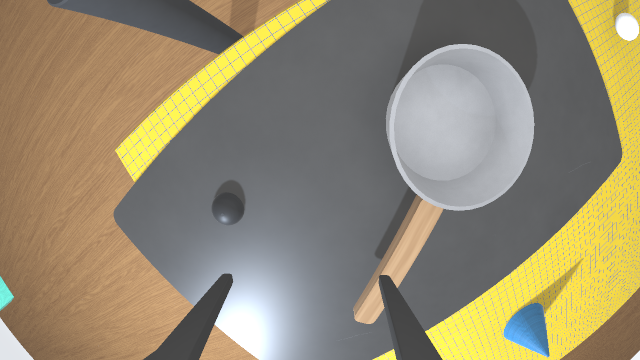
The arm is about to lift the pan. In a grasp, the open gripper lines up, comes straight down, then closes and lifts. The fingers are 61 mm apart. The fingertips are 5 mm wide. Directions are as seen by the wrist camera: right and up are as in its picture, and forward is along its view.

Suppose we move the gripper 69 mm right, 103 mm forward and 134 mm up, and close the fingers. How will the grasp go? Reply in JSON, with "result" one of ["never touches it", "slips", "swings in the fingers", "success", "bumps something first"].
{"result": "swings in the fingers"}

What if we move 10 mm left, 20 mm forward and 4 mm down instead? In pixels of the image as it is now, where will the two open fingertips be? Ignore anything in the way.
(225, 271) and (348, 274)

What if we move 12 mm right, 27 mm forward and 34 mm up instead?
(269, 195) and (393, 194)

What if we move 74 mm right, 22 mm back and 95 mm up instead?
(421, 33) and (545, 55)

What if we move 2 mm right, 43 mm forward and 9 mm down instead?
(259, 268) and (367, 268)

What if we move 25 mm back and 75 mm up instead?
(210, 80) and (394, 74)

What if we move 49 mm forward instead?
(256, 250) and (362, 251)

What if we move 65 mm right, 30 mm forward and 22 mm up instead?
(374, 218) and (480, 213)

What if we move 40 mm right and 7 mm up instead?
(326, 264) and (466, 256)
